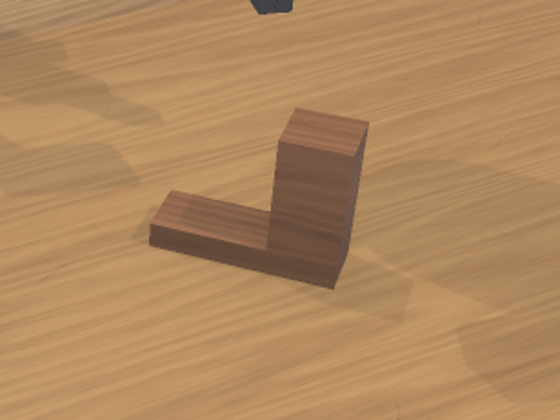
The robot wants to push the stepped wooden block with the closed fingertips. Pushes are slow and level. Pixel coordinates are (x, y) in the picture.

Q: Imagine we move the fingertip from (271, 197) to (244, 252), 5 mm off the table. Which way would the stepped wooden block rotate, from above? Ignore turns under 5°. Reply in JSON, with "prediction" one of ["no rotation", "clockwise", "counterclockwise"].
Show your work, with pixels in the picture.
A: In the picture, it goes mostly down.
The center of mass is at (290, 207). Projected to the push's height, it's at (285, 248).
The push's line passes left of the center of mass.
Pushing down, left of the center of mass, turns it counterclockwise.
Answer: {"prediction": "counterclockwise"}
